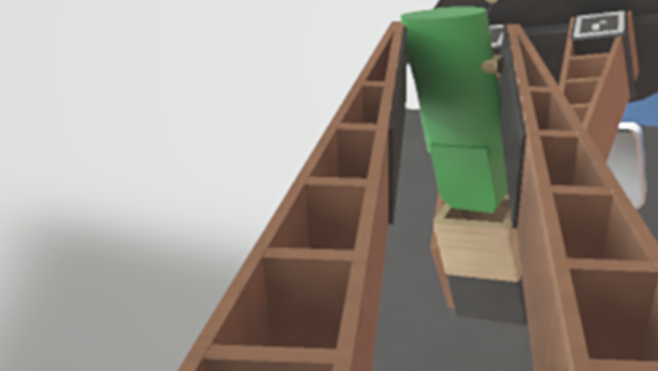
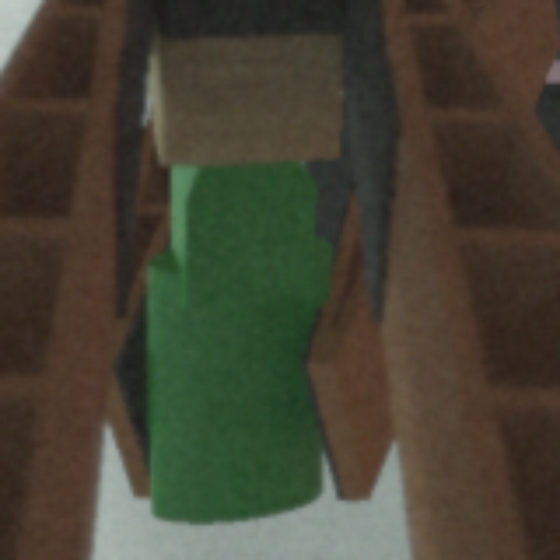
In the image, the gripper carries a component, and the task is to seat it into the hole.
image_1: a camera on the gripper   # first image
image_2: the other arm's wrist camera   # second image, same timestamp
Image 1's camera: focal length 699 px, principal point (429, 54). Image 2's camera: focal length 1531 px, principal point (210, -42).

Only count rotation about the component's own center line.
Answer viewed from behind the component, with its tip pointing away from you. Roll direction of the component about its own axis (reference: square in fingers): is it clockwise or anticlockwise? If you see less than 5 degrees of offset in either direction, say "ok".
clockwise
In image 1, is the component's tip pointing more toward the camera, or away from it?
away
